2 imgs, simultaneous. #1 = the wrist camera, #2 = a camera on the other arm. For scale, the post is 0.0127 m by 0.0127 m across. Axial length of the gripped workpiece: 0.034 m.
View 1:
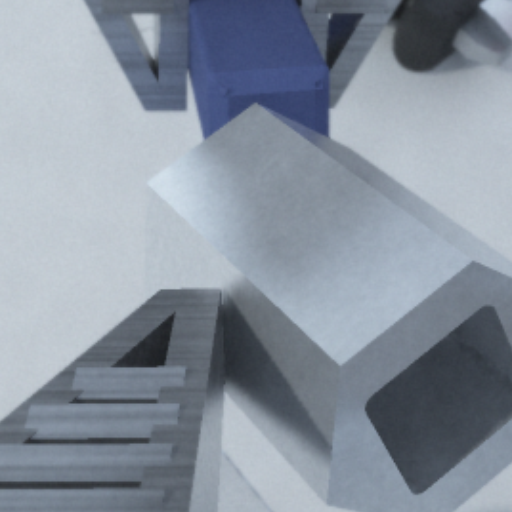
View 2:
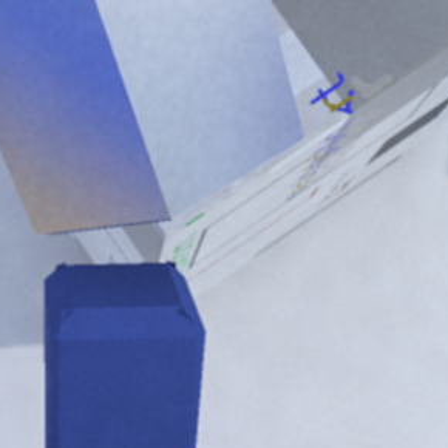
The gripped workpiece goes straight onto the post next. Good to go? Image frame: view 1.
Not yet. Swing the gripped workpiece's back end 20° to the left and 6° nearer to the camera, pivoting on its leading end. Twist it 25° clockwise, as seen from its back end. Move the gripped workpiece 5.1 mm to the right and 4.7 mm nearer to the camera. Then push it straight on.
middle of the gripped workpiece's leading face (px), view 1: (247, 222)
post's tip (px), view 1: (272, 132)
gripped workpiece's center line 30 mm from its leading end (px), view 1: (420, 374)
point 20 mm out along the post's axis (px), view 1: (303, 223)
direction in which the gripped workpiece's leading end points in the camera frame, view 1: [-0.51, -0.43, 0.75]
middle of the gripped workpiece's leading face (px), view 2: (163, 164)
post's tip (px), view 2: (121, 284)
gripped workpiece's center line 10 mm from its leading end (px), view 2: (124, 50)
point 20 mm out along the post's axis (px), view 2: (130, 35)
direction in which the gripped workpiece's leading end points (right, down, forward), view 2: [0.37, 0.78, 0.50]
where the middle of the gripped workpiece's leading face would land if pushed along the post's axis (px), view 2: (158, 257)
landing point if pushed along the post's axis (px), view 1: (237, 185)

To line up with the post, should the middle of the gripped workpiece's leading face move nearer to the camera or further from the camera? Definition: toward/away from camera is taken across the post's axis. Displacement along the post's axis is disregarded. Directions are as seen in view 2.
nearer
